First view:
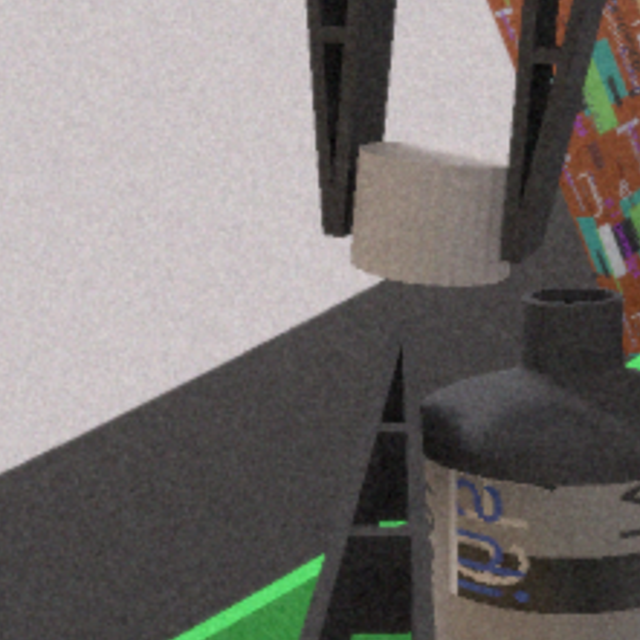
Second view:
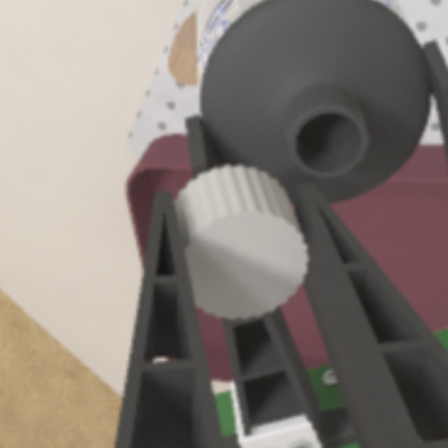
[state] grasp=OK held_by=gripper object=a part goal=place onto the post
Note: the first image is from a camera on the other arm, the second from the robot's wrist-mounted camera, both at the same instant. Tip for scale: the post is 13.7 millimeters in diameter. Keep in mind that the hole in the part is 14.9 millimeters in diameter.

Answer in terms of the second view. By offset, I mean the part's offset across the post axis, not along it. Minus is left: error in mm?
-18.3 mm
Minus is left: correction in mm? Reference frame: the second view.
18.3 mm
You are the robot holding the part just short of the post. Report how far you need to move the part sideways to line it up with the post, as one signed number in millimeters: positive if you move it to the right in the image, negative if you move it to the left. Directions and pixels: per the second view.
+18.3 mm
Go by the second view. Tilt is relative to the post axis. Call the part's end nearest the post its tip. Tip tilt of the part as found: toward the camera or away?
As found, the tip is tilted 2° toward the camera.
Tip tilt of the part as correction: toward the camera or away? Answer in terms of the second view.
As correction, the tip should be tilted 2° away from the camera.
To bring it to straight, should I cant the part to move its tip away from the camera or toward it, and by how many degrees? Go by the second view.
Tip away from the camera, 2°
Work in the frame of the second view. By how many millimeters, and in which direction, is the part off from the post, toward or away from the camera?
8.3 mm away from the camera
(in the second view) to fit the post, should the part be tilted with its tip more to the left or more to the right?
right
